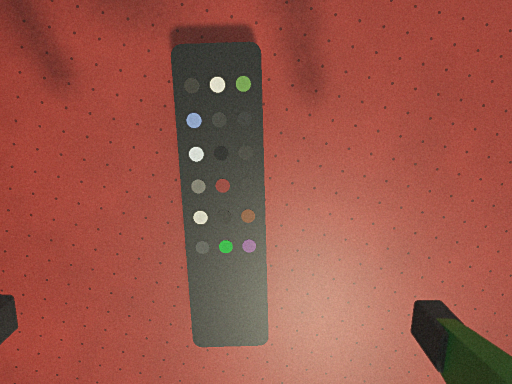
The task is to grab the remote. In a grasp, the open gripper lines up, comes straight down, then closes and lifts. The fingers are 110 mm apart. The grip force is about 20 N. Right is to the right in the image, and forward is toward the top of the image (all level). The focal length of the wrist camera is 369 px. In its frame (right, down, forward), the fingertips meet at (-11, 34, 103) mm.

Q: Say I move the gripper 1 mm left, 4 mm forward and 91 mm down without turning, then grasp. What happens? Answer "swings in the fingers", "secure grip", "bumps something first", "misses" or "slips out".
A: secure grip

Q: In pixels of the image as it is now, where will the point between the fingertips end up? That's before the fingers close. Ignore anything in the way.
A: (230, 210)

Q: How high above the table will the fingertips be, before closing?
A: 11 mm

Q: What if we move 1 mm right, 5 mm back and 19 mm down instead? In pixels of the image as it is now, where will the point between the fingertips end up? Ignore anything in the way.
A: (223, 297)
